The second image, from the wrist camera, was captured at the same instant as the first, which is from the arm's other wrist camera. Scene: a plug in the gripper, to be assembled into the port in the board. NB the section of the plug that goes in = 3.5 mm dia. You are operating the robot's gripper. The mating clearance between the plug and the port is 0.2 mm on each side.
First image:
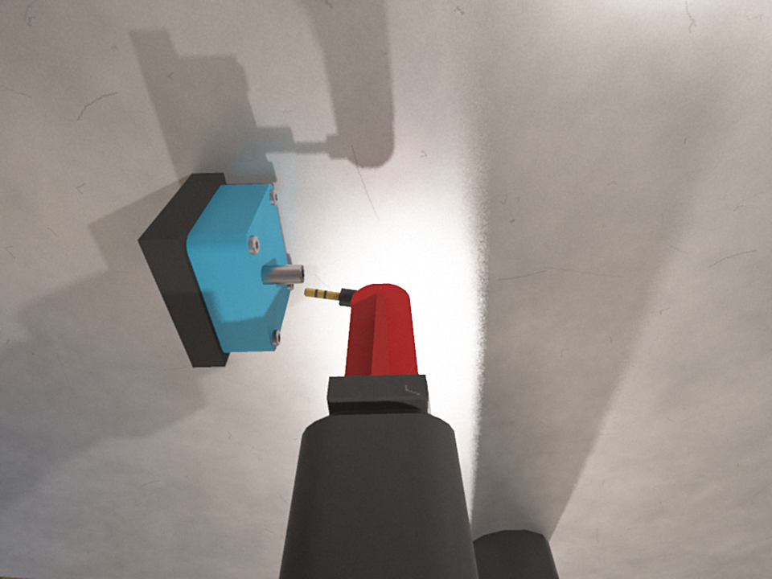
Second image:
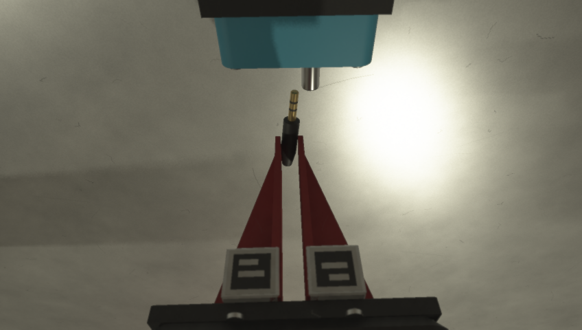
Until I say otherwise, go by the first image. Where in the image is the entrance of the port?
(302, 274)

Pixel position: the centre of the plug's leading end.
(304, 291)

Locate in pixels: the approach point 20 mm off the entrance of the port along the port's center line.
(354, 272)

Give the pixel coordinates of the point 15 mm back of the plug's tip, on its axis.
(343, 297)

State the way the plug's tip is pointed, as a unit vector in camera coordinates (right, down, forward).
[-0.99, -0.14, 0.03]

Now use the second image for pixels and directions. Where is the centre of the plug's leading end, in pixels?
(294, 91)

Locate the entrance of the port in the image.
(310, 85)

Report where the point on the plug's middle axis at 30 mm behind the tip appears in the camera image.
(288, 150)

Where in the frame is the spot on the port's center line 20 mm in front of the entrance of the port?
(309, 123)

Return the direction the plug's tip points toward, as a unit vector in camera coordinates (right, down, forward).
[0.09, -0.78, -0.62]

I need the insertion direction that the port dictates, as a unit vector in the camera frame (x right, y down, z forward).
[-0.02, -0.70, -0.71]

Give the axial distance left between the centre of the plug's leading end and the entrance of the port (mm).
0.3 mm

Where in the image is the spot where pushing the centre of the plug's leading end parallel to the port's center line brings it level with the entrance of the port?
(294, 90)

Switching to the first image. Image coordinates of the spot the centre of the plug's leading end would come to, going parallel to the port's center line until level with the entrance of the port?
(303, 291)

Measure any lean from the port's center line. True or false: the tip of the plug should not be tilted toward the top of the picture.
True

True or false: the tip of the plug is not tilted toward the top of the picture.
False

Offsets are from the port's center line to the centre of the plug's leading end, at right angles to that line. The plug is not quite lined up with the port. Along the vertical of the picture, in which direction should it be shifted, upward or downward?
Upward

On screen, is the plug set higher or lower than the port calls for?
lower

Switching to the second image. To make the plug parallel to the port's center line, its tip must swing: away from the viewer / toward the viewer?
toward
